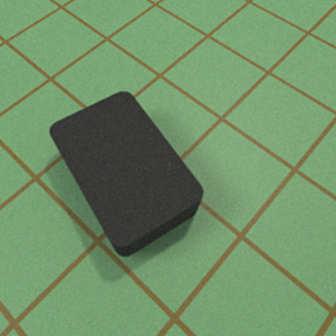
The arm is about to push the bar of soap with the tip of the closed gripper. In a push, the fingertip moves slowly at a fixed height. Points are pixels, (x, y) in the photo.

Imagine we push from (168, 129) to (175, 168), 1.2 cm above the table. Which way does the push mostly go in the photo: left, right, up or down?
down

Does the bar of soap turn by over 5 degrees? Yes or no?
Yes
